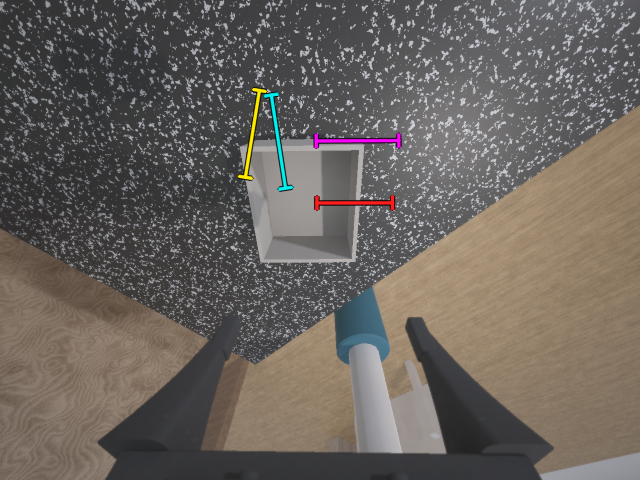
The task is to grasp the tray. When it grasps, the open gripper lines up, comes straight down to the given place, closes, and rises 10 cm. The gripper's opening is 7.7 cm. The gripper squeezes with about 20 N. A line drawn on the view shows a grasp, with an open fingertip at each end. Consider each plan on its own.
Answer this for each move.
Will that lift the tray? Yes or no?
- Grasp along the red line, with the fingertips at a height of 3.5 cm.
Yes
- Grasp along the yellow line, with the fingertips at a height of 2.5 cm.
No
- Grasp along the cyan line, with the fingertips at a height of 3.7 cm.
Yes
